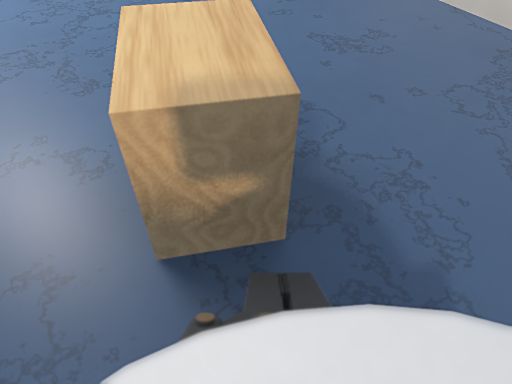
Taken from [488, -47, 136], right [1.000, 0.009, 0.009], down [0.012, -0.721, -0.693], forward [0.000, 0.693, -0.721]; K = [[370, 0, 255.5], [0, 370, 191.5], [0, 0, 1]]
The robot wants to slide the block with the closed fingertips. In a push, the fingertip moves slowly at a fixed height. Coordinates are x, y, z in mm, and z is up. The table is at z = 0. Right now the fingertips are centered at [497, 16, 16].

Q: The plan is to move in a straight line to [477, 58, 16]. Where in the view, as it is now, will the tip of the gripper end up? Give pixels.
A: [231, 208]

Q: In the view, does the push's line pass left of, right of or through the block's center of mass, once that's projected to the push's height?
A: Through it

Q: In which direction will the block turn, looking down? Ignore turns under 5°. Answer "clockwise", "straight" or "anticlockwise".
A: straight
